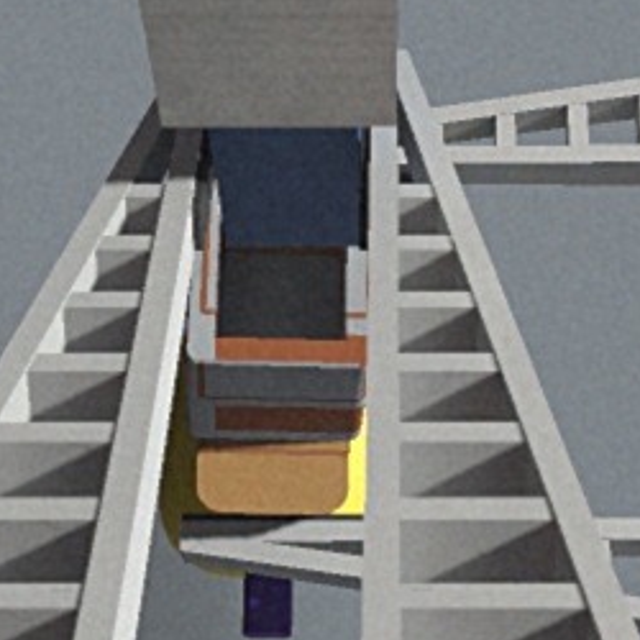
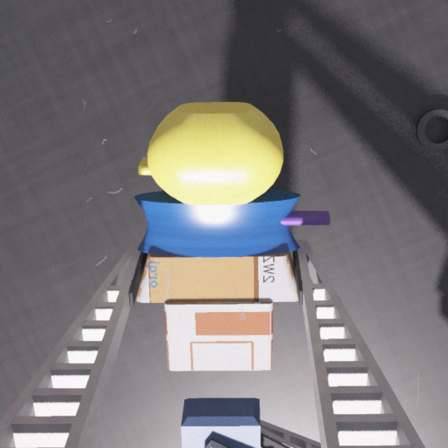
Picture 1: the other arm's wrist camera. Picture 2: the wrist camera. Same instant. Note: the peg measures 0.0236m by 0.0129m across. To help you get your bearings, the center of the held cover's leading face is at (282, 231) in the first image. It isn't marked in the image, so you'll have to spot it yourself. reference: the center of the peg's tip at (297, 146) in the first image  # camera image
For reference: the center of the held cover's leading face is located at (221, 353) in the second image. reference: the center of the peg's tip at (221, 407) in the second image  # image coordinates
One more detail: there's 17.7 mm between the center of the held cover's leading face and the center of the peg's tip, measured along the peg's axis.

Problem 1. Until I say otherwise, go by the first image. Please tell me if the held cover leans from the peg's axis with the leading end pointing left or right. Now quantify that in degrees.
4 deg right

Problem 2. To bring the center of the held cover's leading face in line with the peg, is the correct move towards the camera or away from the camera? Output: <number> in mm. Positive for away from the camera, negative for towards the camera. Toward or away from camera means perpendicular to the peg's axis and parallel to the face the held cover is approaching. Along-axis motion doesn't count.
0.2

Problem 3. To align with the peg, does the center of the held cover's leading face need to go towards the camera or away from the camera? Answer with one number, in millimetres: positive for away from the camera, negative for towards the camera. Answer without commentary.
0.2

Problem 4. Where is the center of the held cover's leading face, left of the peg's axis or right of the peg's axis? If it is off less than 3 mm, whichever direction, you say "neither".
neither

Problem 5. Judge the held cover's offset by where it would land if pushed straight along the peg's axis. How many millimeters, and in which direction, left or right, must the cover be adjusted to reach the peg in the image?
2.3 mm, right
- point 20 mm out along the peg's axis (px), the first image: (304, 236)
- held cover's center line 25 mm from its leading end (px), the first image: (277, 327)
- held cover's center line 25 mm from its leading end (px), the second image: (219, 276)
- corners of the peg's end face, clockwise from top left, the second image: (190, 398), (253, 397), (253, 416), (187, 416)
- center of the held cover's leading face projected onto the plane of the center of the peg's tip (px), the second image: (222, 402)
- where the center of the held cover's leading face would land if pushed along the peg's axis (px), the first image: (274, 150)

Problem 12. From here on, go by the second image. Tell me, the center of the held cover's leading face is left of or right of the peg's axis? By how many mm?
0.6 mm right
